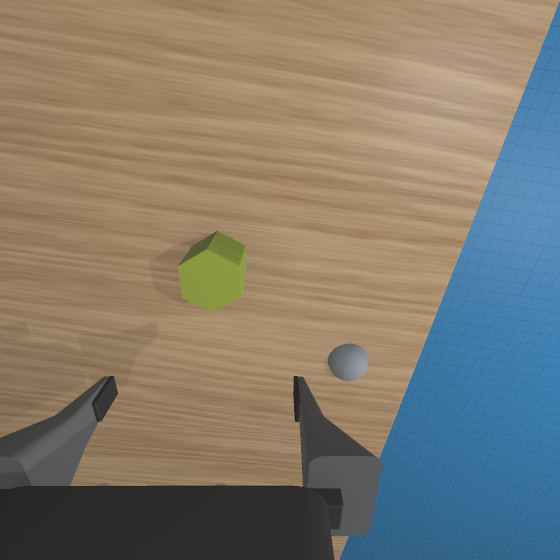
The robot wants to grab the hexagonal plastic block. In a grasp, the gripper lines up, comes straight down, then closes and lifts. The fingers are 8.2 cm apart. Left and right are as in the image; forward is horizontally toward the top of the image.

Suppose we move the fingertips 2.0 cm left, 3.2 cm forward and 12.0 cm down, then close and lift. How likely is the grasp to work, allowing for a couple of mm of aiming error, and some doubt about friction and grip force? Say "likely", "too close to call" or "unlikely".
unlikely

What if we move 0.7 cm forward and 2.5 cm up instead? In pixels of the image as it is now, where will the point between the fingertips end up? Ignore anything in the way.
[190, 414]

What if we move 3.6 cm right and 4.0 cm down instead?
[282, 335]

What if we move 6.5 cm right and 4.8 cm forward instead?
[353, 291]

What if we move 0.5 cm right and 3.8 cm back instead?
[222, 442]

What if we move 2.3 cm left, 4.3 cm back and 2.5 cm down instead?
[181, 411]

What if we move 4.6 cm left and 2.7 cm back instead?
[118, 427]

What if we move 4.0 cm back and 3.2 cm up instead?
[199, 510]

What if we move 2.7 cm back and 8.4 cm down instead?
[231, 332]
